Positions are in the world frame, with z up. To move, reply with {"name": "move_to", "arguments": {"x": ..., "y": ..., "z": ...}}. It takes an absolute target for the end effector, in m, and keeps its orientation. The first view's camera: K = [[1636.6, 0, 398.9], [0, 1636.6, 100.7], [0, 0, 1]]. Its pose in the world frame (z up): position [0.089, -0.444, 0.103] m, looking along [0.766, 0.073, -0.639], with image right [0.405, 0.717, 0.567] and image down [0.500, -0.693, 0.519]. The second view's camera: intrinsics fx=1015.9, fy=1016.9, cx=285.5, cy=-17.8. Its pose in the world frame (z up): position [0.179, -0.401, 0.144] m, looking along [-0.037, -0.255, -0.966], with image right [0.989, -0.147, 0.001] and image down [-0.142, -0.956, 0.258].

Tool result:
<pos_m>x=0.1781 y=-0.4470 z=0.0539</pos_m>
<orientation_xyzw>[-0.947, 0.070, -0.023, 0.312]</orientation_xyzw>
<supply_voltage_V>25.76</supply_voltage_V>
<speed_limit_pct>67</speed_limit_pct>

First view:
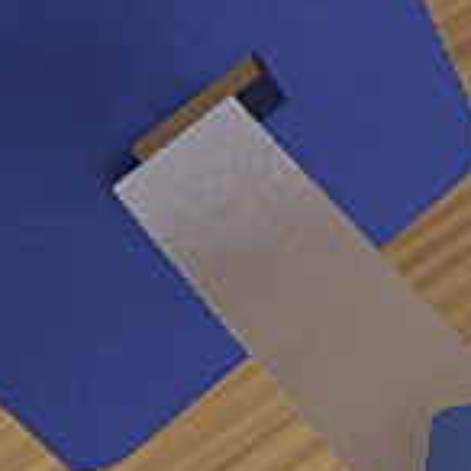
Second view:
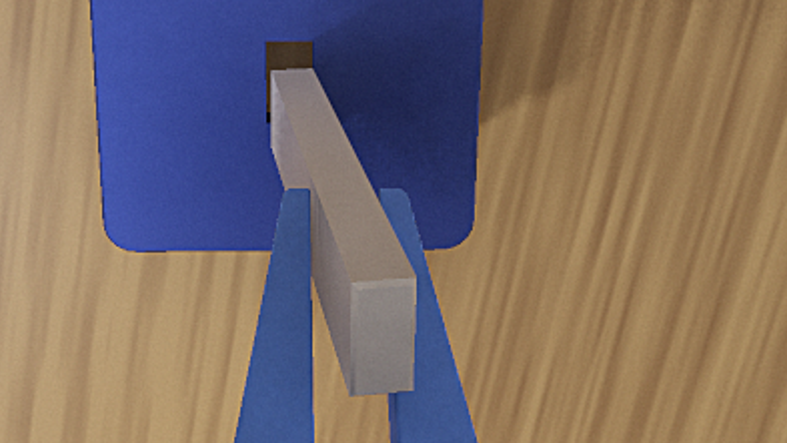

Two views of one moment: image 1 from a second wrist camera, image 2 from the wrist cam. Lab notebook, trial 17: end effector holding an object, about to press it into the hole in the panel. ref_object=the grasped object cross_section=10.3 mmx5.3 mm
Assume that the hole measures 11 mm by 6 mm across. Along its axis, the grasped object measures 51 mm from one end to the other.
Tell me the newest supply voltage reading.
25.76 V

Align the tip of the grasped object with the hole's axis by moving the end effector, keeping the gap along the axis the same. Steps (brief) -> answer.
Now at x=0.1781 y=-0.4470 z=0.0539
Move by x=0.0002 y=0.0030 z=0.0000
x: 0.1781 + 0.0002 = 0.1783
y: -0.4470 + 0.0030 = -0.4440
z: 0.0539 + 0.0000 = 0.0539
Answer: {"name": "move_to", "arguments": {"x": 0.1783, "y": -0.4440, "z": 0.0539}}
